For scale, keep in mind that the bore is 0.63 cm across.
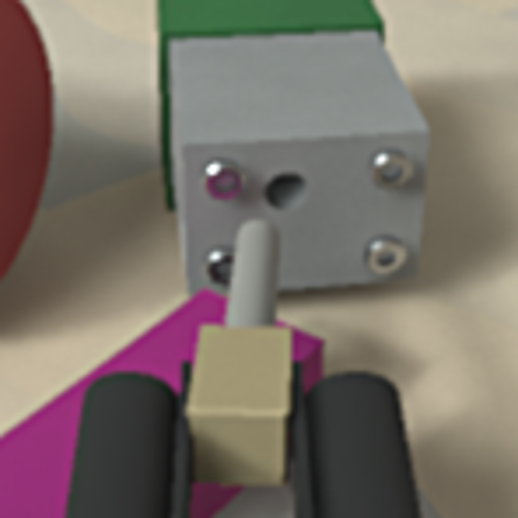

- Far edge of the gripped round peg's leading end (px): [263, 257]
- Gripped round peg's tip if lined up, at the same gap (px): [298, 234]
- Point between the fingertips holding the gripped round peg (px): [241, 394]
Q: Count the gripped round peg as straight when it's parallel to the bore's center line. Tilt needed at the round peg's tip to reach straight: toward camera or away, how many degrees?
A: Toward, 9°
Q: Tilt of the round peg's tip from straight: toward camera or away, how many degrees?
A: Away, 9°
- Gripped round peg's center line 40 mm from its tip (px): [241, 414]
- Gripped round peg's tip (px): [258, 239]
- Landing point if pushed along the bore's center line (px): [249, 196]
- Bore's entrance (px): [286, 191]
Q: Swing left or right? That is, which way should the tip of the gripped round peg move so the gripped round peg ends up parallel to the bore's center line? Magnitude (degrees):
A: Left, 8°
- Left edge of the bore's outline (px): [264, 196]
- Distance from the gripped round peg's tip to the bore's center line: 5.2 mm
